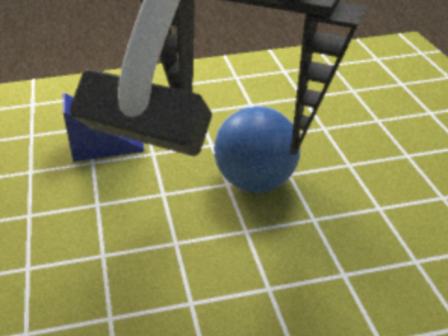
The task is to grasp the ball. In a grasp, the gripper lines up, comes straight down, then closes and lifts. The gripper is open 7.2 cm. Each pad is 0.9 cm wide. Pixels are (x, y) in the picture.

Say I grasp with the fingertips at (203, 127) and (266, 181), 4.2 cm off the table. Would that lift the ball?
No.
